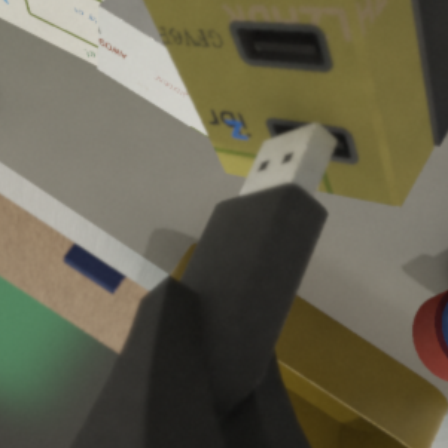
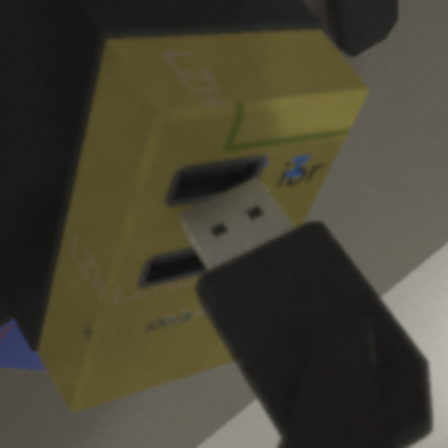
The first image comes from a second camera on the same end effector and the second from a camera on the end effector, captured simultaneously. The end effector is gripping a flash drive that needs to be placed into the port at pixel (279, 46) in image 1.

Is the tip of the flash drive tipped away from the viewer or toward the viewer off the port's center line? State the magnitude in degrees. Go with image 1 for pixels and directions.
1.0 degrees toward

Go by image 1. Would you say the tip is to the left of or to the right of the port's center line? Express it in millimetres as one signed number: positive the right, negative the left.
+9.8

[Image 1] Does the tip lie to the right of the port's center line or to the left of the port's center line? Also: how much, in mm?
9.8 mm right

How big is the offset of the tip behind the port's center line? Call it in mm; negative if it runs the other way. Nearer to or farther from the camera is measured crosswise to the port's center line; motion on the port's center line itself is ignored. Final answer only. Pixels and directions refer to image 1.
+11.1

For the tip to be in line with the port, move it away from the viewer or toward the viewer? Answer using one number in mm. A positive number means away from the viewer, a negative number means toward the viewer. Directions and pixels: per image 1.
-11.1

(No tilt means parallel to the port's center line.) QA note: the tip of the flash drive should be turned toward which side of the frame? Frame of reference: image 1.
Right

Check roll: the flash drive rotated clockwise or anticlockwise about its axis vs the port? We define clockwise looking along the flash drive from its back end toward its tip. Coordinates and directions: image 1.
anticlockwise

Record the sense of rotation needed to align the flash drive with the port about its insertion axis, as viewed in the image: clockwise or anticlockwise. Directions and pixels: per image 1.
clockwise
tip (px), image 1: [299, 140]
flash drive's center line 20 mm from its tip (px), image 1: [249, 254]
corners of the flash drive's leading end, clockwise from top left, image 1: [263, 140], [318, 120], [338, 140], [283, 158]
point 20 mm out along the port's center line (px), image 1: [201, 152]
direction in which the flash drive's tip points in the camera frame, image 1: [0.38, -0.86, 0.35]
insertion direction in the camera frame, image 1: [0.50, -0.78, 0.38]
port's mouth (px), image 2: [185, 263]
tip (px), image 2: [221, 204]
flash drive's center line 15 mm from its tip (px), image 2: [272, 279]
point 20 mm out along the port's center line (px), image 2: [253, 367]
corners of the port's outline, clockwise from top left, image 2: [151, 260], [225, 244], [215, 266], [144, 283]
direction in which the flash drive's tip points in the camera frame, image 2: [-0.50, -0.72, 0.48]
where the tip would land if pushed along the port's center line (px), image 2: [212, 192]
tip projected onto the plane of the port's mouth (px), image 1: [307, 129]

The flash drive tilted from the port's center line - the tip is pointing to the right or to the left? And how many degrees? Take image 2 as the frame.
0.8 degrees right
